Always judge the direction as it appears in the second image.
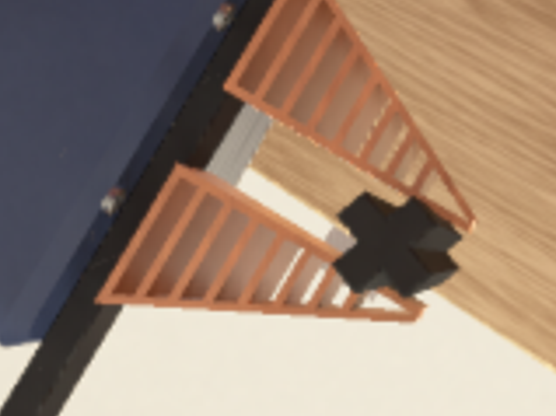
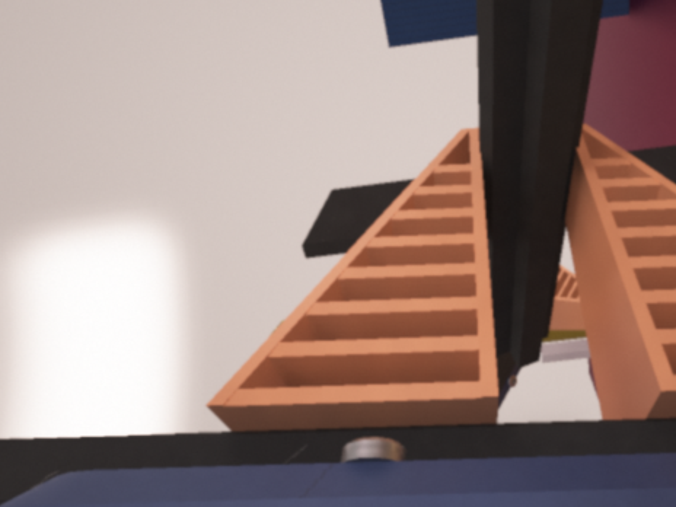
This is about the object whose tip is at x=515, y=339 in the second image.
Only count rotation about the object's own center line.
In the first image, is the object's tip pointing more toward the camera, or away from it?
Toward
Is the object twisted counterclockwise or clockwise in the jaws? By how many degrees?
Counterclockwise, 20°
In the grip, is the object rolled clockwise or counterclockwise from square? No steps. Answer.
Counterclockwise
